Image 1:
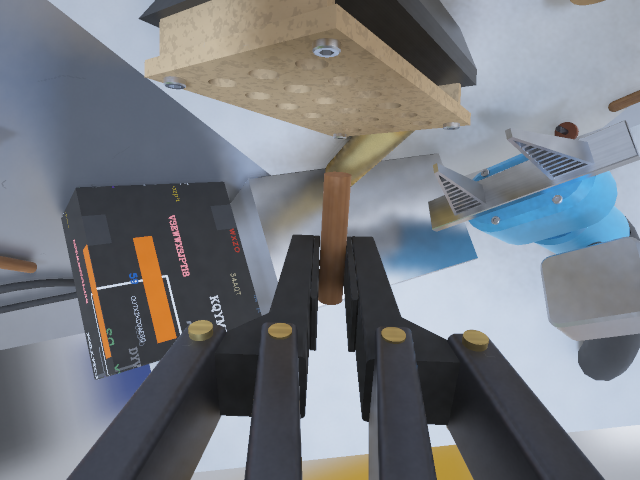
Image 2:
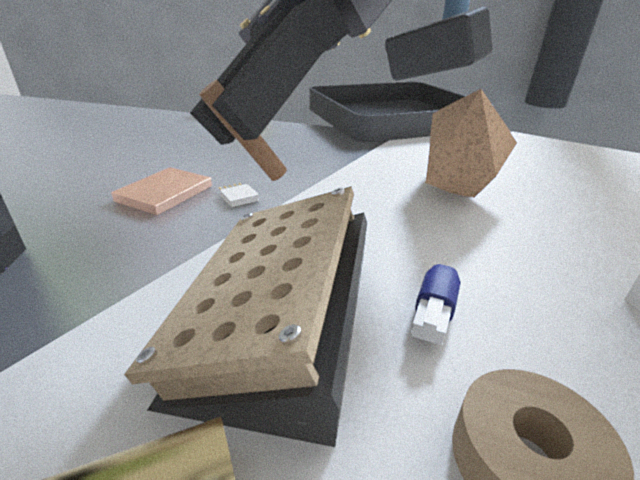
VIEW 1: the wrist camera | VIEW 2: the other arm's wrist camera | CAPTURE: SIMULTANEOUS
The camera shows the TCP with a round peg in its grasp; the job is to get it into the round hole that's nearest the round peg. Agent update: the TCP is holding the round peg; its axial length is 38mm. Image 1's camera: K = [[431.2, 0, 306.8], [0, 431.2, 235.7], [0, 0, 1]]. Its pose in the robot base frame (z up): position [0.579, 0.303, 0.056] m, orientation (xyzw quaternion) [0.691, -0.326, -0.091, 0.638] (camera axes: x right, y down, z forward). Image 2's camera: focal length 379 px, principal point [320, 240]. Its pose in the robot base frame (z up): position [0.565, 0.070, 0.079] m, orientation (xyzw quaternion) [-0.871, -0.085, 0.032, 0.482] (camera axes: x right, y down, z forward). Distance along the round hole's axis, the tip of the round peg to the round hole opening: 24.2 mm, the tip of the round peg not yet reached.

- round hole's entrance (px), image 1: [342, 81]
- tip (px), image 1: [337, 174]
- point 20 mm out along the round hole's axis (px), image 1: [340, 157]
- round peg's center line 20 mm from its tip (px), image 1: [333, 242]
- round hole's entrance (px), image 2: [309, 223]
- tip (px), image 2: [279, 174]
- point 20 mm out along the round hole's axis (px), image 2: [290, 179]
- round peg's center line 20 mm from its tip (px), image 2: [244, 132]
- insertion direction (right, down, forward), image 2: [0.35, 0.83, 0.44]
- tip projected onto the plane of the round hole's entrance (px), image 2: [302, 227]
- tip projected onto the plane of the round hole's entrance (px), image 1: [340, 85]
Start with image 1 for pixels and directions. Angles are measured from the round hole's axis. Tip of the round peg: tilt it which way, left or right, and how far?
2° to the left
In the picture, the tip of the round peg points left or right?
right
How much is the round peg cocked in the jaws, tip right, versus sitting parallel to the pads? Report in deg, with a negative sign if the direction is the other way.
1
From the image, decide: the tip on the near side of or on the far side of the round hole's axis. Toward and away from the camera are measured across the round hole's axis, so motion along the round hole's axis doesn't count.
far side
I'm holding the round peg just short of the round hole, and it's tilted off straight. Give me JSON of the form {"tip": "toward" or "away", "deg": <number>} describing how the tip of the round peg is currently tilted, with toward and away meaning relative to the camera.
{"tip": "toward", "deg": 17}
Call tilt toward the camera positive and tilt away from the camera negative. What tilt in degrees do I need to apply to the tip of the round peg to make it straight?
-17°
